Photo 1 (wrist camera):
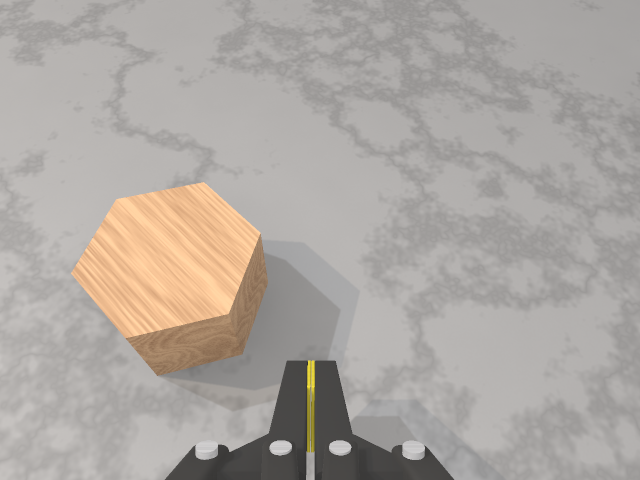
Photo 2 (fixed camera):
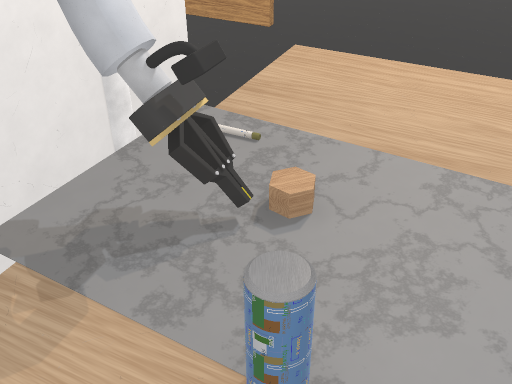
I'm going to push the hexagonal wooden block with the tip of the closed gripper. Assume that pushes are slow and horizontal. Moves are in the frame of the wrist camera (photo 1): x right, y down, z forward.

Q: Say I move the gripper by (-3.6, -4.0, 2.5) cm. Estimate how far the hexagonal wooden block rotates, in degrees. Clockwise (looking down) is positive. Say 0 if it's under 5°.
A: -19

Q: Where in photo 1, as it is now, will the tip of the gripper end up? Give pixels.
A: (211, 257)

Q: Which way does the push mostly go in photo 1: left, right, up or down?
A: up

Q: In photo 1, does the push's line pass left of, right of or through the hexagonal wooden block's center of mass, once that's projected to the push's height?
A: Right of it

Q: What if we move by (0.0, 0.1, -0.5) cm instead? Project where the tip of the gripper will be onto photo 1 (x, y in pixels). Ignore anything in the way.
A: (310, 397)

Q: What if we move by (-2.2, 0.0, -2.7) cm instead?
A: (221, 422)
